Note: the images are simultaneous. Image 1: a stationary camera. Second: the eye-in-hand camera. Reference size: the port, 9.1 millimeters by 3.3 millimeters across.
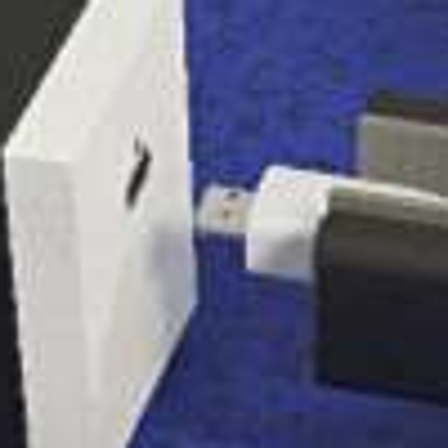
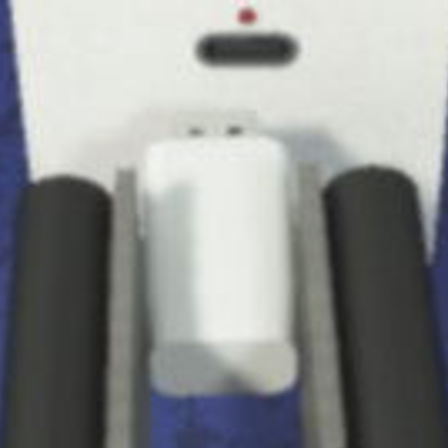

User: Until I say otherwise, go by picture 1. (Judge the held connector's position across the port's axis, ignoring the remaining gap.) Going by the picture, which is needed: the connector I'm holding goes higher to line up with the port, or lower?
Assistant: higher
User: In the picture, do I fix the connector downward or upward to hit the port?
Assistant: Fix it upward in the picture.
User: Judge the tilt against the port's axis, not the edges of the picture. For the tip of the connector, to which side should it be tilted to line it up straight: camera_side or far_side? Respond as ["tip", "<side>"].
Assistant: ["tip", "far_side"]
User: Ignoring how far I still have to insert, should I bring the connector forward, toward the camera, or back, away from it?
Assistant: I should bring it back.
